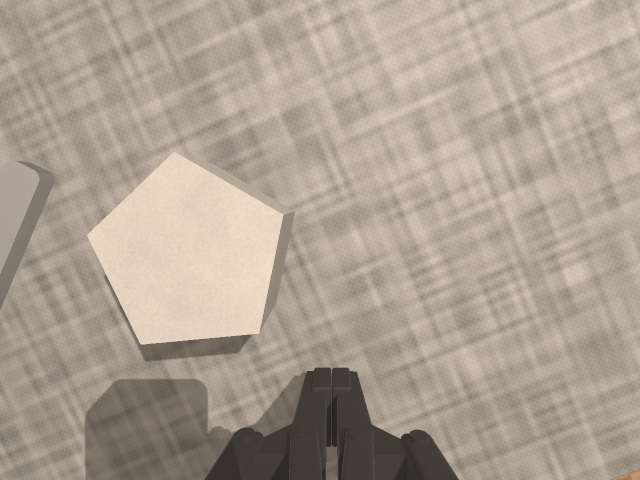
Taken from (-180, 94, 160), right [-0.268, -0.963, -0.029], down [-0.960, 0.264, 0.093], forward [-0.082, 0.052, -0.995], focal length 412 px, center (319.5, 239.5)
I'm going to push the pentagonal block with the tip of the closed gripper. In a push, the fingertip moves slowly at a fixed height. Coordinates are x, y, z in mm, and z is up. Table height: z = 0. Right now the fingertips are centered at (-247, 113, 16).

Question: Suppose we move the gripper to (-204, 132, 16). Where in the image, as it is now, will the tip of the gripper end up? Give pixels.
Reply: (247, 294)

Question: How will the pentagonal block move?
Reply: It slides along with almost no turn.
